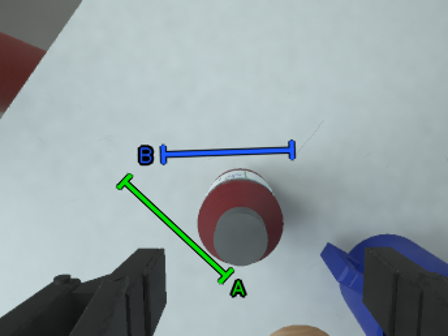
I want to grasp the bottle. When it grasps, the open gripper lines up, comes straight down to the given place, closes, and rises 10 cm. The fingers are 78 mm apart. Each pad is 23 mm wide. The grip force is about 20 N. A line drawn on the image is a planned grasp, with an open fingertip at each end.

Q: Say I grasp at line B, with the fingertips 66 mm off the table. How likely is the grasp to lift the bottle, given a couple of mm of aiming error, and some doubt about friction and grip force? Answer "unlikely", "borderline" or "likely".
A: unlikely
